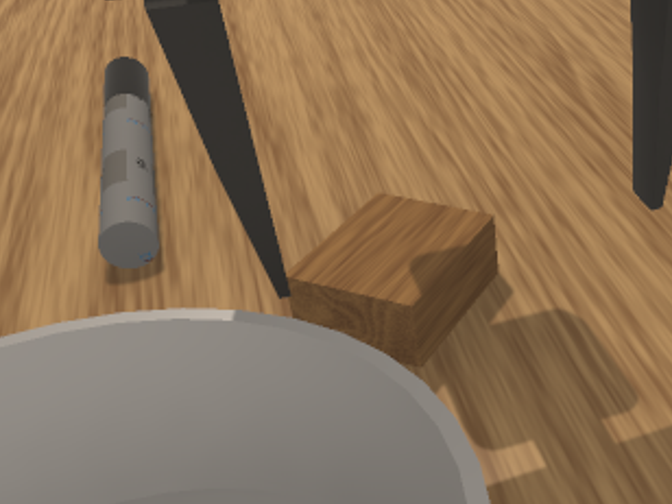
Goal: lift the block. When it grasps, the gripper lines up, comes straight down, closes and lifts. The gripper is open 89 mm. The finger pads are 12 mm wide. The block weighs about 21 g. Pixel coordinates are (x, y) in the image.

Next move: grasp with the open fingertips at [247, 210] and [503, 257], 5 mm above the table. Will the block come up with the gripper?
No.
